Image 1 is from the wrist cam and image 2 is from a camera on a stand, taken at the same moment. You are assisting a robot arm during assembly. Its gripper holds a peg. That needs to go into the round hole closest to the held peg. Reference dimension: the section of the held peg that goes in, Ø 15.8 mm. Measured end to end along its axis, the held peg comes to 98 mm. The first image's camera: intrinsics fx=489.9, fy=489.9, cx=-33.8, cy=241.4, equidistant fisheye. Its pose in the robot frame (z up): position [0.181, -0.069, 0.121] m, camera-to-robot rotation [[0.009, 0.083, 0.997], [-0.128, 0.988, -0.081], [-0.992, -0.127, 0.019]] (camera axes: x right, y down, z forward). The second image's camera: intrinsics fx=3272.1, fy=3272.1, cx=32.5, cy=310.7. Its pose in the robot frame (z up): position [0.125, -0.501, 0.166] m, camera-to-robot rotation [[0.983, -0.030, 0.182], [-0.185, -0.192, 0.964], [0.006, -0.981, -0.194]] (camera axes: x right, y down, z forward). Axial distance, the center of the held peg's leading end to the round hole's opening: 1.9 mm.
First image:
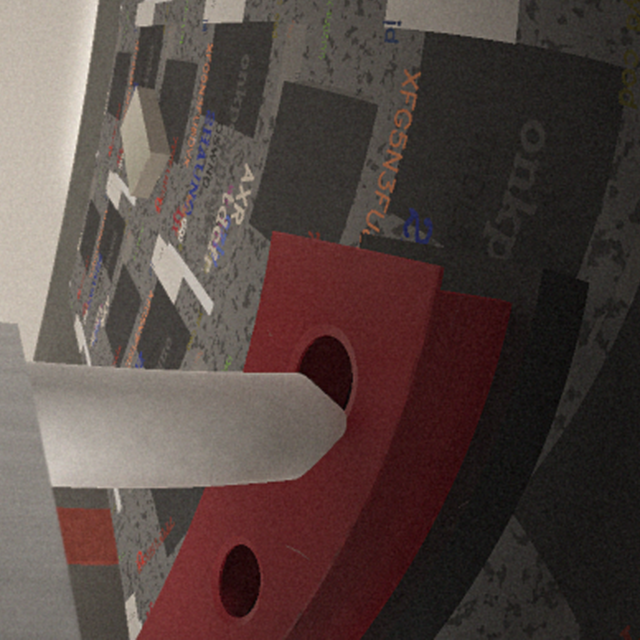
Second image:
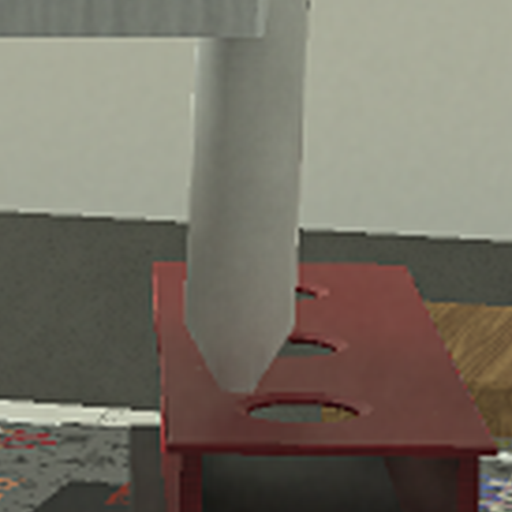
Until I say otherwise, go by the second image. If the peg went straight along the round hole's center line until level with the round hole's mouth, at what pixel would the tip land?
(236, 401)

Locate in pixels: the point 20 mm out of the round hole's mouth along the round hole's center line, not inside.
(305, 269)

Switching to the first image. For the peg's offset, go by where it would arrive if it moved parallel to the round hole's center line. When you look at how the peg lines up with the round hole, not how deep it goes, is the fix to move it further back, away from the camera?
Yes

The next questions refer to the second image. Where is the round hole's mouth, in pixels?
(302, 407)

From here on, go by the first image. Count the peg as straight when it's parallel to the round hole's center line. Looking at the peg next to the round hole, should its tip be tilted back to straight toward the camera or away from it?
Its tip should be tilted back away from the camera.

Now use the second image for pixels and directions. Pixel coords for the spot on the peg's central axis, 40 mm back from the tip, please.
(248, 112)

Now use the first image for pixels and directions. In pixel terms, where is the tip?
(336, 423)

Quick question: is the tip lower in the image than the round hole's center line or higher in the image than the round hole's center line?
Lower

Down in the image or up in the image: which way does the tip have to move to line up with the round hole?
Up

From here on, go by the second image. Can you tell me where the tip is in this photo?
(236, 388)

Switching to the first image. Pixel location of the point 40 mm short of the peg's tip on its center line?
(96, 427)

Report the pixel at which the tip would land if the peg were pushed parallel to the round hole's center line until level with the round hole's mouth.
(344, 422)

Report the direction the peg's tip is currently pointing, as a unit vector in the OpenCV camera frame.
[0.99, 0.10, -0.05]

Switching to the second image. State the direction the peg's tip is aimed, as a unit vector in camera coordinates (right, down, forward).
[-0.03, 0.99, 0.16]

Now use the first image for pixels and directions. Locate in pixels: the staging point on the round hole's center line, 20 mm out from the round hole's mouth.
(223, 379)

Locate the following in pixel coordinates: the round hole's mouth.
(318, 382)

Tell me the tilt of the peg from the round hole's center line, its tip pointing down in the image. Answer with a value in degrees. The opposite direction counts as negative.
-1

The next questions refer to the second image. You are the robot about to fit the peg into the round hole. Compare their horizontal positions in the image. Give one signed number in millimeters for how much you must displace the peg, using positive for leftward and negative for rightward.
-9.6 mm

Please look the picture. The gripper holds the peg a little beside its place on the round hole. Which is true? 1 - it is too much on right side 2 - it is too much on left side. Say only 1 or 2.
2

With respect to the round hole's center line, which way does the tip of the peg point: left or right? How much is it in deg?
Left, 1 deg

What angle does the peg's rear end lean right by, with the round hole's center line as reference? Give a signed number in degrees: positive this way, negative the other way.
1
